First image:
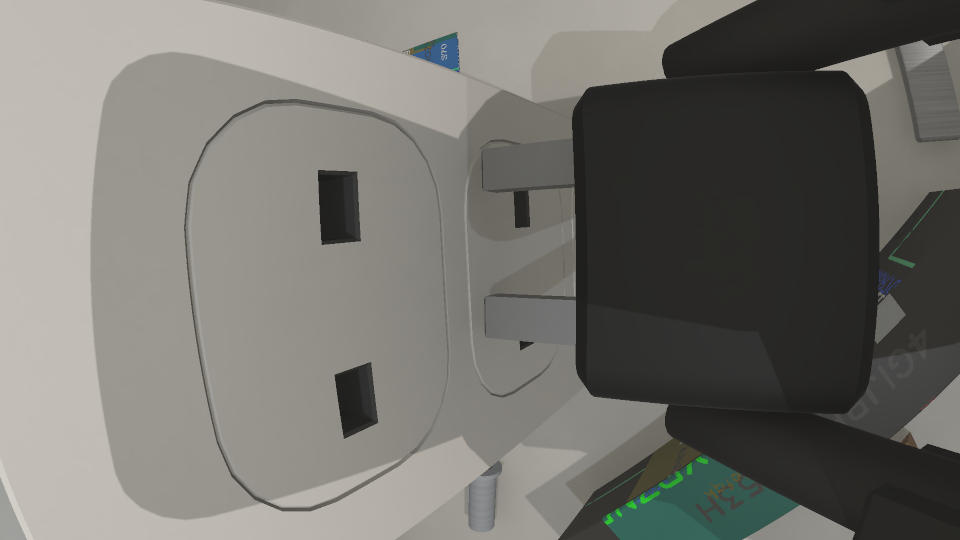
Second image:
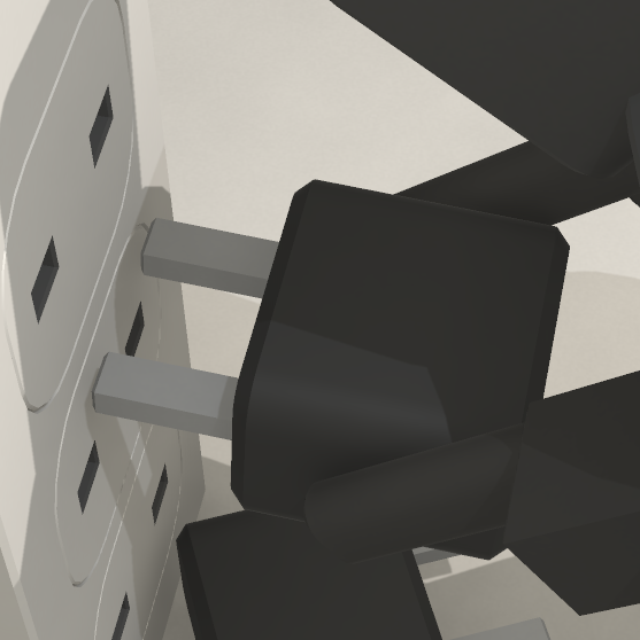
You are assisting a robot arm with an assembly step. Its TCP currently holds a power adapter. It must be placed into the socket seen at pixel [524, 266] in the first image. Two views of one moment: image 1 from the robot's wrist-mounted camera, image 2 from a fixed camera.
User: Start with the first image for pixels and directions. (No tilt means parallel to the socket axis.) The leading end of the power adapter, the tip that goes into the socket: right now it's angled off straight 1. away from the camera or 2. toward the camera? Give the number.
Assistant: 2

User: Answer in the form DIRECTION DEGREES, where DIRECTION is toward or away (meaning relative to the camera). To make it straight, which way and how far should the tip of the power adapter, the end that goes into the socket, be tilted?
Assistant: away 3

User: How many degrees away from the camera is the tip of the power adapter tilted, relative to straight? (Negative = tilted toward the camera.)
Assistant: -3°

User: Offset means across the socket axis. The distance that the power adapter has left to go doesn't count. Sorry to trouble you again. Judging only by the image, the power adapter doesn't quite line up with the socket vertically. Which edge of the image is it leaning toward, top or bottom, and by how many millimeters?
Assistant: Top, 3.8 mm

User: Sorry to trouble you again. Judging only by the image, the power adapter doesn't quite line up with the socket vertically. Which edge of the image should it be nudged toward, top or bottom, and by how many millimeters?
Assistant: Bottom, 3.8 mm

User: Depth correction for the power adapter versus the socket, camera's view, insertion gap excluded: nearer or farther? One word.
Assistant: farther

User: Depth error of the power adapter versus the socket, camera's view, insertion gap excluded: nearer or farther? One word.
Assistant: nearer

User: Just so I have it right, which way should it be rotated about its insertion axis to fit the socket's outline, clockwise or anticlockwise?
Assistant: Anticlockwise
